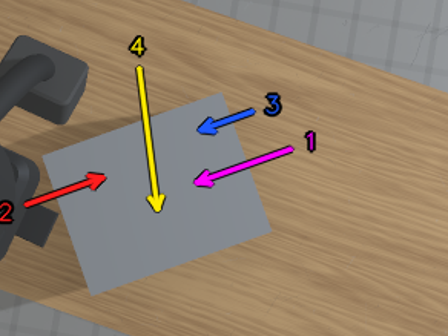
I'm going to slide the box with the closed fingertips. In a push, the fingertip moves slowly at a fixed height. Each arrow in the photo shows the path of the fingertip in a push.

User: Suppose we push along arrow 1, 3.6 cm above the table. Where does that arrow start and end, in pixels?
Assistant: From (290, 149) to (197, 182)

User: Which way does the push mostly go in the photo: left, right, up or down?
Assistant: left

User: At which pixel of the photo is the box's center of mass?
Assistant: (156, 193)

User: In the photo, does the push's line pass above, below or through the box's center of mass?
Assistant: Through it

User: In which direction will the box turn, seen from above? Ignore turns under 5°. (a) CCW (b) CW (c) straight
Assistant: c
